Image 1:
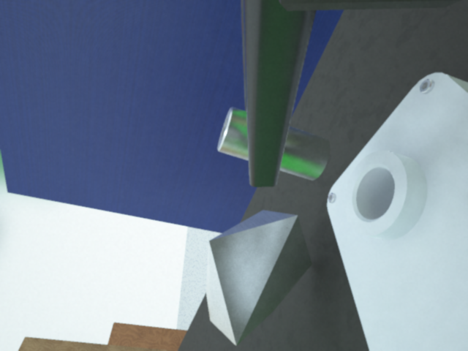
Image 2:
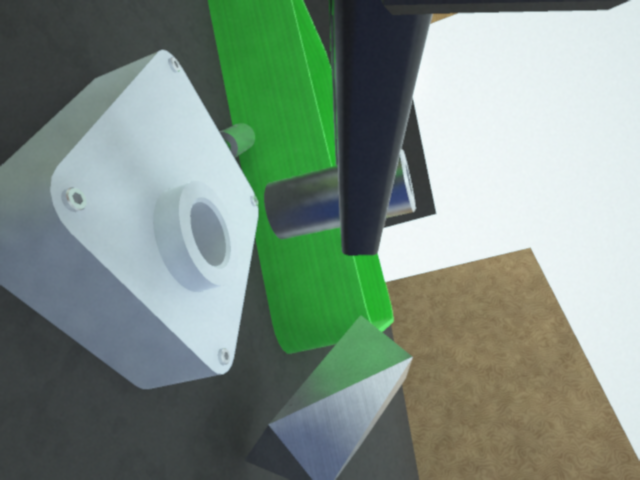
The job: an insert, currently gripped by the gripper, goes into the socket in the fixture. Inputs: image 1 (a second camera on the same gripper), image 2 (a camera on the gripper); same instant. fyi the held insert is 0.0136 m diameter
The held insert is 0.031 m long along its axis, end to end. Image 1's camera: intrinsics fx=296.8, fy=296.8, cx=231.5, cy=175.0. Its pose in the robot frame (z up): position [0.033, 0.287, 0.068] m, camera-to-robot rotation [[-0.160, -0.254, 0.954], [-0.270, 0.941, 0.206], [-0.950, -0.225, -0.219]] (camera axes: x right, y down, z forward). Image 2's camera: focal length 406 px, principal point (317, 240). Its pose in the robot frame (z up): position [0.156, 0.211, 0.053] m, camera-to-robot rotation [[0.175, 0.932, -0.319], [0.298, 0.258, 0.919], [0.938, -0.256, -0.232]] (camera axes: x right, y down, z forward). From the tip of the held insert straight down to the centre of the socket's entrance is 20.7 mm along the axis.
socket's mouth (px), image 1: (371, 192)
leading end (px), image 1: (318, 159)
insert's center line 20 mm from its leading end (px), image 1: (257, 139)
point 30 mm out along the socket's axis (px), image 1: (287, 171)
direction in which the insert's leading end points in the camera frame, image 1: [0.95, 0.28, 0.15]
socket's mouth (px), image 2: (212, 233)
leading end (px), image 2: (277, 210)
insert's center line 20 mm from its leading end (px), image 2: (360, 191)
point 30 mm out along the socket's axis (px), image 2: (320, 200)
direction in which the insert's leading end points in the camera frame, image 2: [-0.94, 0.19, 0.30]
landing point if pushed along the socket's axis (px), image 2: (200, 233)
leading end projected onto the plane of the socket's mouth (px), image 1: (374, 174)
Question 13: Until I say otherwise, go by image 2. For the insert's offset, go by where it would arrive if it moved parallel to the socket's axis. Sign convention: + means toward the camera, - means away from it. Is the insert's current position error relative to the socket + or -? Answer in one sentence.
The error is +.
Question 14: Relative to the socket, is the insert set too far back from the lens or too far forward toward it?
Too far forward toward the lens, 6.0 mm.
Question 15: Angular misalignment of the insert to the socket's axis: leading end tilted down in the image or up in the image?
up
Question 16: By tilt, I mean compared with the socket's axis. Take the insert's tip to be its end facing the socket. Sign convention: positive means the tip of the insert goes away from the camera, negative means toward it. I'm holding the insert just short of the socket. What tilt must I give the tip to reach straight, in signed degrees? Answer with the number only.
-4
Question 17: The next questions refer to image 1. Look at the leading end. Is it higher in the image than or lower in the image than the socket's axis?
higher
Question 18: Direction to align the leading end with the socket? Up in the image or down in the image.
down
